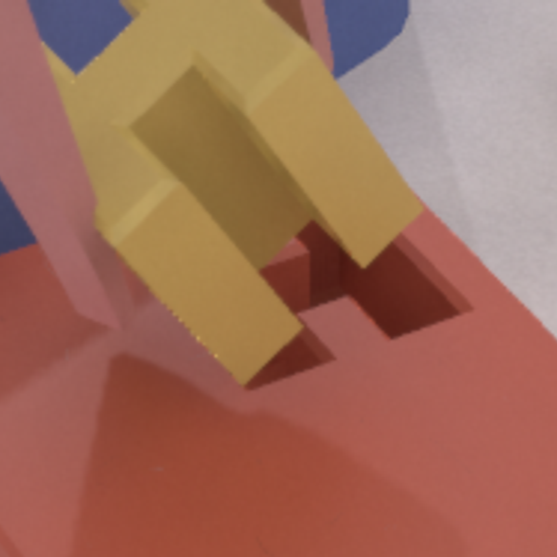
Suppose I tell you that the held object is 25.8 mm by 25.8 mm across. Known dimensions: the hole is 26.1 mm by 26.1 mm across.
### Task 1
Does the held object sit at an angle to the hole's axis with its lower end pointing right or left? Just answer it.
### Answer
Right

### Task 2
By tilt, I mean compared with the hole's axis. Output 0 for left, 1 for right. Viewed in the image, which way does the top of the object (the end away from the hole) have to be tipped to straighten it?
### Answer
1

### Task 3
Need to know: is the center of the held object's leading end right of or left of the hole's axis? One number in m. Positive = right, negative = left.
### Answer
-0.0037

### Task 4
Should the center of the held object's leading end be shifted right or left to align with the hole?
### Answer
Right

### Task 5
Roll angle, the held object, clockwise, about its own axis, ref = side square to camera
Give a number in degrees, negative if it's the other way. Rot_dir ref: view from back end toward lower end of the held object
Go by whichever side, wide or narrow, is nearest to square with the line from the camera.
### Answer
-5

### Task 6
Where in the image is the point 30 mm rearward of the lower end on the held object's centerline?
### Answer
[146, 84]

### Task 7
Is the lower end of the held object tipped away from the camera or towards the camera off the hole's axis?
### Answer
Away

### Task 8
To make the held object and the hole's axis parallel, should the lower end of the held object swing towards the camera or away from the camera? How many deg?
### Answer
Towards, 25°

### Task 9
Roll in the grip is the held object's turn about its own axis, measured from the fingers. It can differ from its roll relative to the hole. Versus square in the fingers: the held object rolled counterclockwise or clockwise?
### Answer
Clockwise

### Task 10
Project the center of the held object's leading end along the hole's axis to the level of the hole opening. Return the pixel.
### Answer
[262, 309]

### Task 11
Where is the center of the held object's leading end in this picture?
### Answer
[262, 227]

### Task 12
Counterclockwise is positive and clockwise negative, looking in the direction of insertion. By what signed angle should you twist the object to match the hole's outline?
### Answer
-5°

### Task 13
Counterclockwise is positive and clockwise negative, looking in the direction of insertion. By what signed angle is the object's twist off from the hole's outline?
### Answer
+5°

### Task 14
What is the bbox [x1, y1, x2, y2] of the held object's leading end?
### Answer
[129, 82, 398, 377]

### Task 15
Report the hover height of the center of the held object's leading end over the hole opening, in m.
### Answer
0.0107 m

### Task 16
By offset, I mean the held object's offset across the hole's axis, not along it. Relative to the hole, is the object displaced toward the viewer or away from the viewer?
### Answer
Toward the viewer

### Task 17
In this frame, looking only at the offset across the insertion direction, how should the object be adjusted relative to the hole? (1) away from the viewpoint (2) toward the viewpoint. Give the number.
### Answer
1
